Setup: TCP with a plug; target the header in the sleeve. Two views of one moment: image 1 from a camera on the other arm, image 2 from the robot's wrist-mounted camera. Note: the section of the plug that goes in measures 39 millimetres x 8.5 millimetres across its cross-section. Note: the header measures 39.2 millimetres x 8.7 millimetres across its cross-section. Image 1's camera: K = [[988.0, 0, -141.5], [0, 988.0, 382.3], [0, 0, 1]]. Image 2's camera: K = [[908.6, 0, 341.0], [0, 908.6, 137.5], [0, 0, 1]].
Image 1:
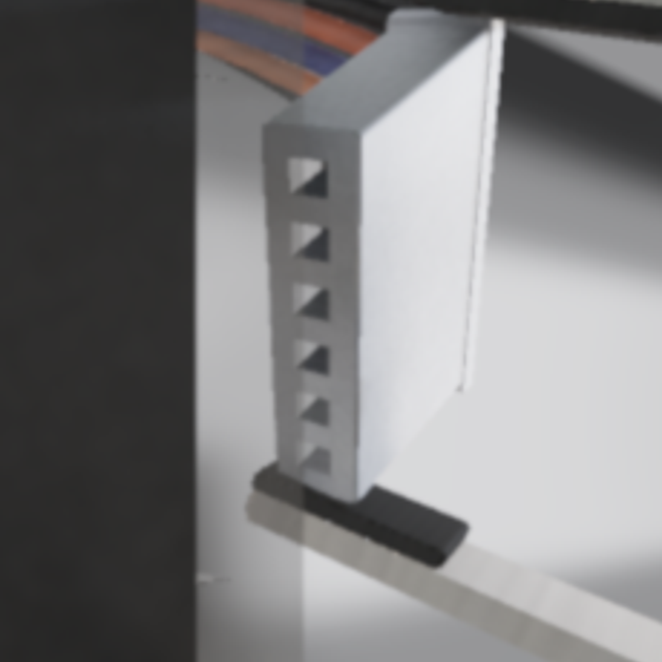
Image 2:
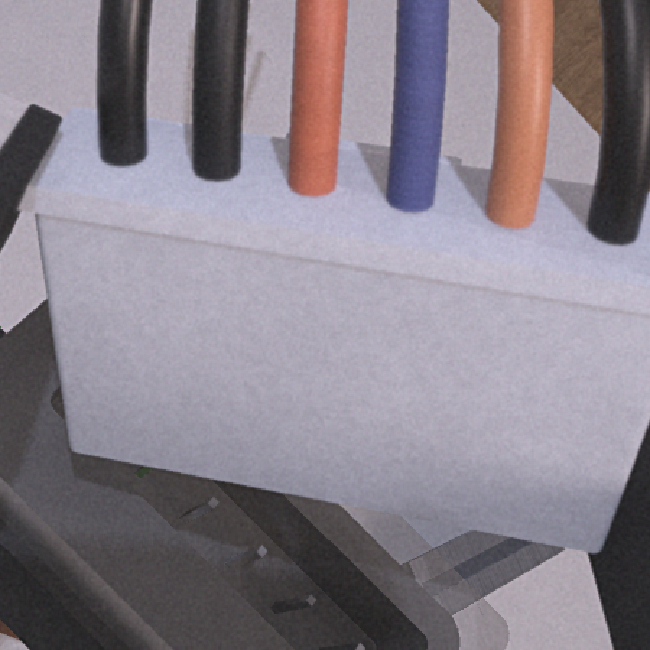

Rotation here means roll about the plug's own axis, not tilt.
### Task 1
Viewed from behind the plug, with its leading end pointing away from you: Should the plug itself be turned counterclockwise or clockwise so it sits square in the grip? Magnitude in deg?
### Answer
Counterclockwise, 8°
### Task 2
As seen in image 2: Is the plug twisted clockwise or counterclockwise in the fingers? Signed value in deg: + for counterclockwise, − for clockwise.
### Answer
-8
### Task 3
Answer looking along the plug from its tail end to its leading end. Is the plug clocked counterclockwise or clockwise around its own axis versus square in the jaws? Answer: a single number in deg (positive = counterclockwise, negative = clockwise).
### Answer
-8
